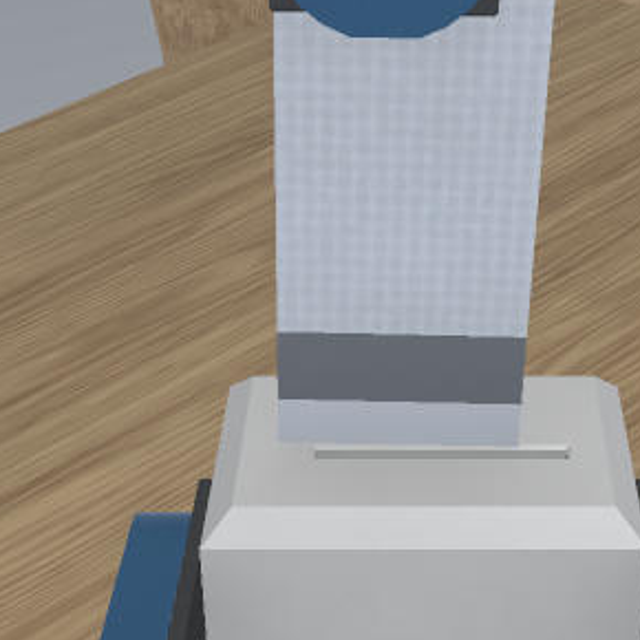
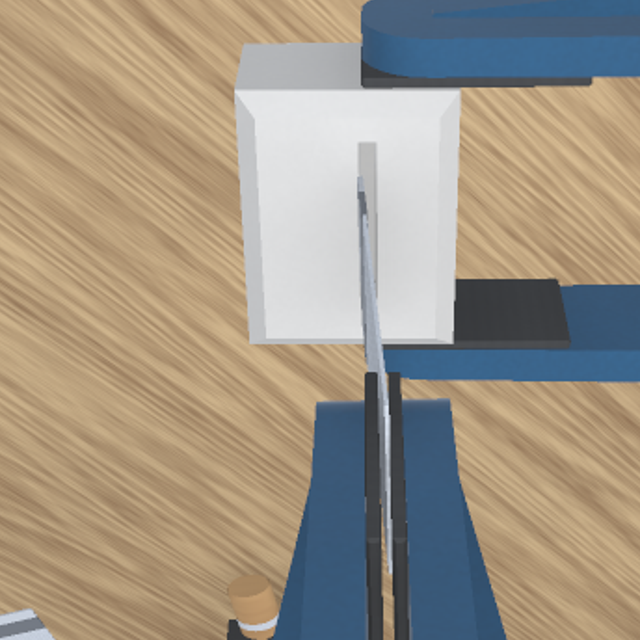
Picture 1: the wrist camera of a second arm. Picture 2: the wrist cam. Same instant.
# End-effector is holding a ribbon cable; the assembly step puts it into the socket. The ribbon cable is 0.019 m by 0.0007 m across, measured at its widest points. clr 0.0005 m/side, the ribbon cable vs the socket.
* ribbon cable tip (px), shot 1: [398, 441]
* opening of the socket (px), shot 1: [441, 451]
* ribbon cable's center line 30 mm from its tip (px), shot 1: [411, 84]
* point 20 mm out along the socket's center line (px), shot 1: [442, 216]
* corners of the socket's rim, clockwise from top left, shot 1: [315, 446], [565, 446], [567, 456], [314, 456]
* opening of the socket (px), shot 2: [367, 223]
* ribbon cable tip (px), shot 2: [362, 250]
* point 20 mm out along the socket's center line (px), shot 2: [365, 314]
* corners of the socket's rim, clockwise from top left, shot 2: [360, 144], [374, 144], [375, 296], [361, 296]
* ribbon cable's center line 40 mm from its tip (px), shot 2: [383, 445]
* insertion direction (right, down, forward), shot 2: [0.01, -0.58, 0.82]
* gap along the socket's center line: 1 mm
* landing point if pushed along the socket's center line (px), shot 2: [362, 248]
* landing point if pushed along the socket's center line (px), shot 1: [398, 447]

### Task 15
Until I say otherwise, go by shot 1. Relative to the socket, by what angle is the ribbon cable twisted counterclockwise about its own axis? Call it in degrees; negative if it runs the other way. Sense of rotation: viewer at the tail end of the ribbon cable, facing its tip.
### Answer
+1

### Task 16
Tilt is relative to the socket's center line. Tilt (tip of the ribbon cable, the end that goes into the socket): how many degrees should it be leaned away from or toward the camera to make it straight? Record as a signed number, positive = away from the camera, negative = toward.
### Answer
-4°

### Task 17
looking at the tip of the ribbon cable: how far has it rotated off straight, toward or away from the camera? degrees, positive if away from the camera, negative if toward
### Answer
+4°

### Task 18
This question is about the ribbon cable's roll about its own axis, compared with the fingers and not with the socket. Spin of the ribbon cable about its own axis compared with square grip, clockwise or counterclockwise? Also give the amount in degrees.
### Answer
0°
